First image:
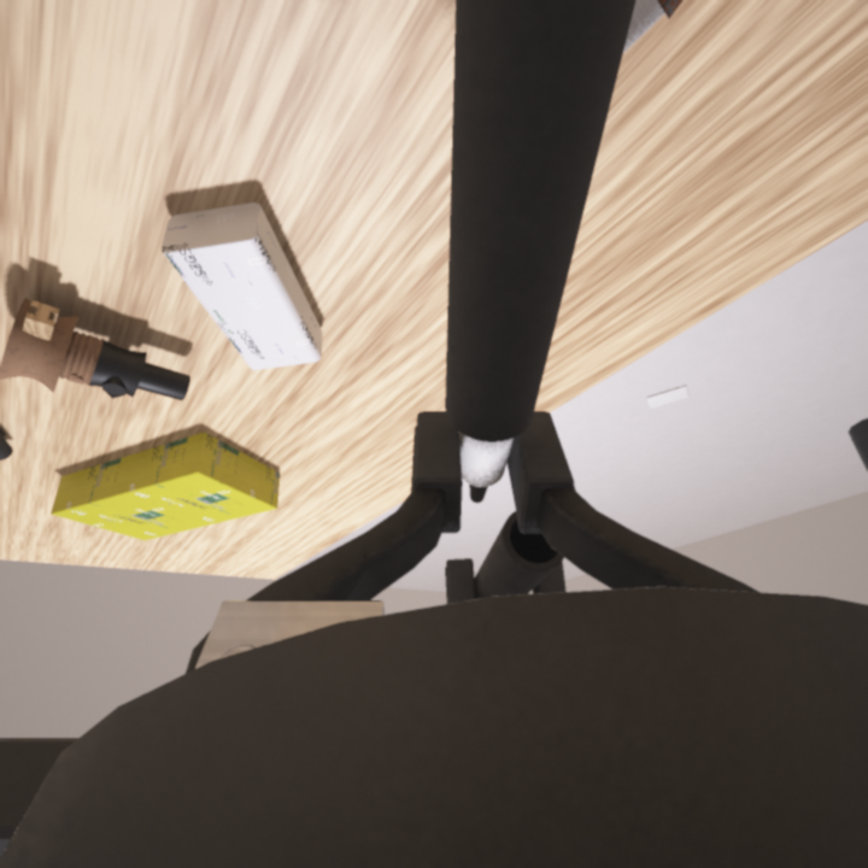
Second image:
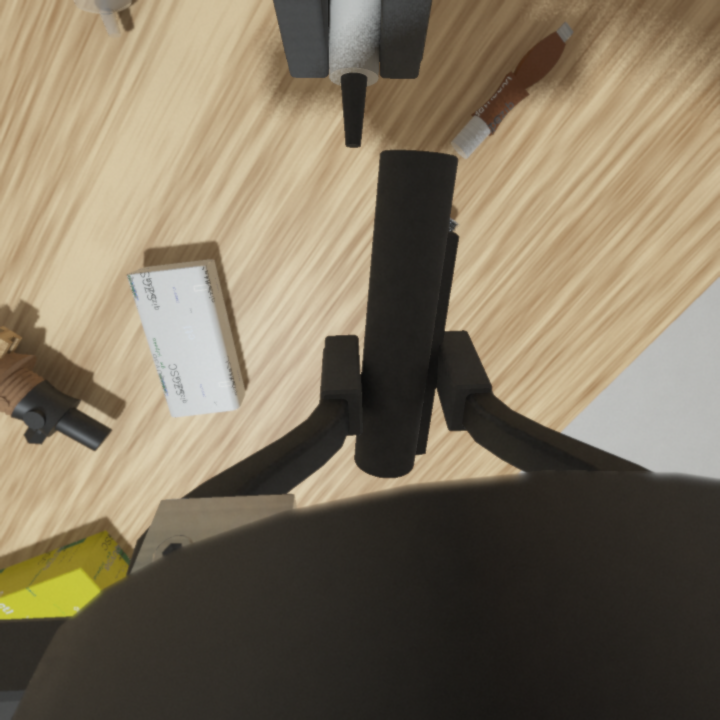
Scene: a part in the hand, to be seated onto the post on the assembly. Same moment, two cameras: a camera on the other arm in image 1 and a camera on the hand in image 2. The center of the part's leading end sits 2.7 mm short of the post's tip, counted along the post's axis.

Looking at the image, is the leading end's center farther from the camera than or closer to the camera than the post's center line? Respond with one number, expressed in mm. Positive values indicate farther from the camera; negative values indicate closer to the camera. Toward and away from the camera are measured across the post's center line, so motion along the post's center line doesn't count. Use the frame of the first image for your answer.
-4
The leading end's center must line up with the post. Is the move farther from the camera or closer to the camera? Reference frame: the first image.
farther
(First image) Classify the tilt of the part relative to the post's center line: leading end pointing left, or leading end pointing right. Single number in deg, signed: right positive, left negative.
6
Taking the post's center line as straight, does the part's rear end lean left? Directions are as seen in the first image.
yes
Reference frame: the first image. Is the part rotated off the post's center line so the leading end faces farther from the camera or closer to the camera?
closer
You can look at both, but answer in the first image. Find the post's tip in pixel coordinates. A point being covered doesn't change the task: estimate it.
(477, 496)
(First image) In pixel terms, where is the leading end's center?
(535, 537)
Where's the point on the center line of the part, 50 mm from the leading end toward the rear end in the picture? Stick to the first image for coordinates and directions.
(492, 594)
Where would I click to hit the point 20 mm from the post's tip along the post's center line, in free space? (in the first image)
(471, 541)
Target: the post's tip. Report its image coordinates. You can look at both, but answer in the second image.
(353, 146)
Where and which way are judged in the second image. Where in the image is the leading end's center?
(419, 154)
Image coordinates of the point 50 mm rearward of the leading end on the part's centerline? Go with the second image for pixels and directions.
(387, 427)
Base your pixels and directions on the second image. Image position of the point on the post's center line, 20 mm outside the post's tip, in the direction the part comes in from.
(351, 263)
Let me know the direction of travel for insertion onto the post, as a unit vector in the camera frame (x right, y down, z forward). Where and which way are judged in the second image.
[0.02, -0.97, -0.23]
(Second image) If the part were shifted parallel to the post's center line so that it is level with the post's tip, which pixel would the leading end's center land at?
(419, 135)
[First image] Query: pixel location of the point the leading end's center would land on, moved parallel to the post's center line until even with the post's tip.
(538, 530)
